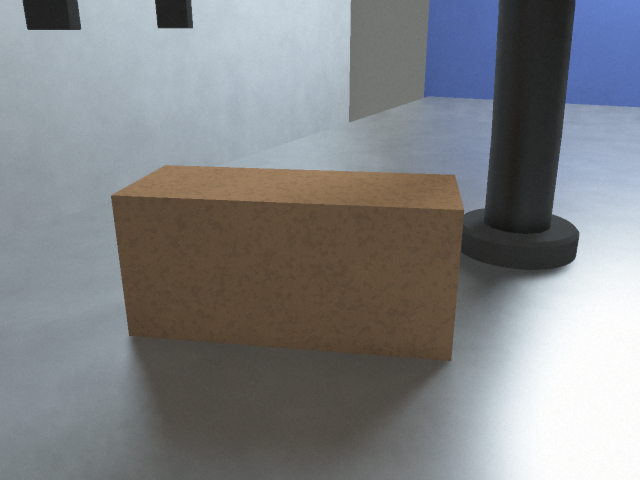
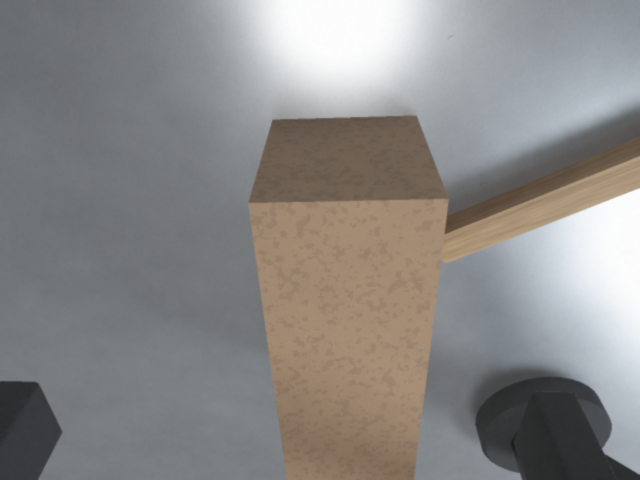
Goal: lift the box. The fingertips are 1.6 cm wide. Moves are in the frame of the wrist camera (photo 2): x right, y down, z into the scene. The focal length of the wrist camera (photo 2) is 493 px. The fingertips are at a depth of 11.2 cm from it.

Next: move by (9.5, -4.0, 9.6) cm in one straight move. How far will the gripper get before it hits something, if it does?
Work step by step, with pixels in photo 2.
Path of the gripper's tip: (284, 412) to (525, 238)
Height above the table: 16.2 cm to 5.7 cm
After 10.9 cm, a finger hits the box at (349, 243).
Answer: About 10.9 cm
